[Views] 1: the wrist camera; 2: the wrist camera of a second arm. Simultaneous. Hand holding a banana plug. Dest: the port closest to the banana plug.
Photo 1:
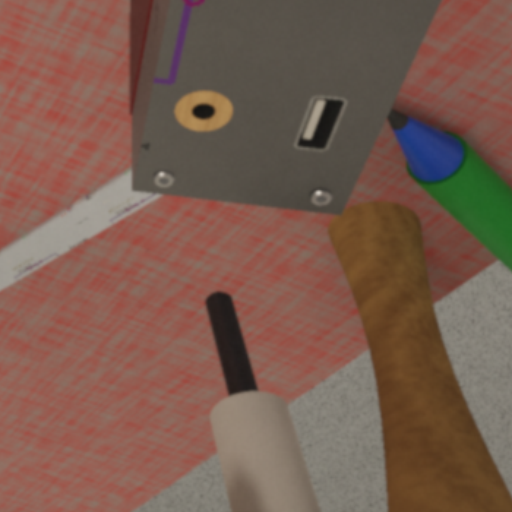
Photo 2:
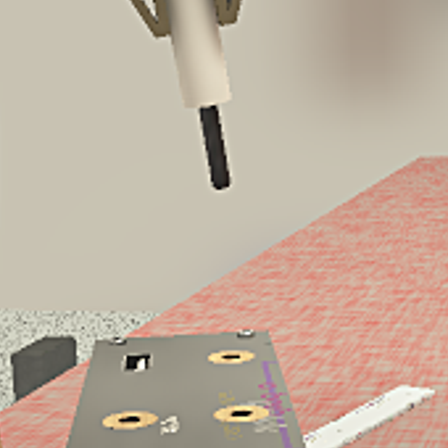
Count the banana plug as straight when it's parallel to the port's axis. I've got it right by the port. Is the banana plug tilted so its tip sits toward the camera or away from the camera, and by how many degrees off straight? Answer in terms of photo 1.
Tip away from the camera, 3°

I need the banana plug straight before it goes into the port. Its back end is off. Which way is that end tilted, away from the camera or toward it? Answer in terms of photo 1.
Toward the camera.

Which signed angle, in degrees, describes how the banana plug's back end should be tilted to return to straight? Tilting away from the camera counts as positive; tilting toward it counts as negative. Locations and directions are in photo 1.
+3°

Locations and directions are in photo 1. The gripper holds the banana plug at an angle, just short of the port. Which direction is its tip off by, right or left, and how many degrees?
Left, 8 degrees

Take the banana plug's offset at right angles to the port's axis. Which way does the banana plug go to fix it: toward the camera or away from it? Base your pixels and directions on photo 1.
Toward the camera, 2.3 mm.

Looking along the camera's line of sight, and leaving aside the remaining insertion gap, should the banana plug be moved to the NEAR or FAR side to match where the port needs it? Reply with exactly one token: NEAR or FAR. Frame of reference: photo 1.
NEAR
